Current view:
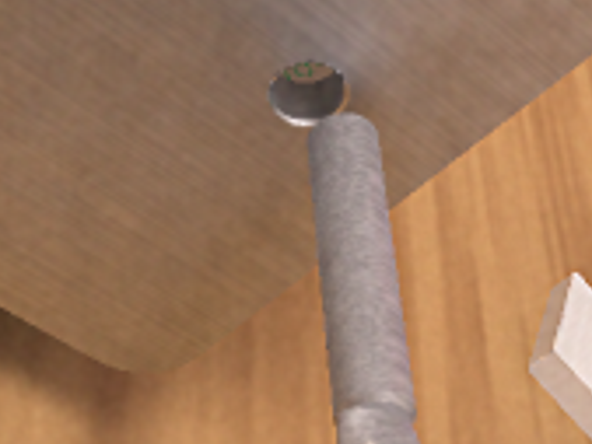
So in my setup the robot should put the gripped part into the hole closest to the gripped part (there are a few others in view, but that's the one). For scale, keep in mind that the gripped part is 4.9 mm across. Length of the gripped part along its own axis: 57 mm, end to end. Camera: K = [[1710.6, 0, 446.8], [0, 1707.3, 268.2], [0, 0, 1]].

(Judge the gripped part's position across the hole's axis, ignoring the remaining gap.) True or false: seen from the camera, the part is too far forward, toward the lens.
False

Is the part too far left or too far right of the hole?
right

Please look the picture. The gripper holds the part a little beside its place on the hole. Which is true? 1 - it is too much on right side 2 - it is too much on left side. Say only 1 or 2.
1
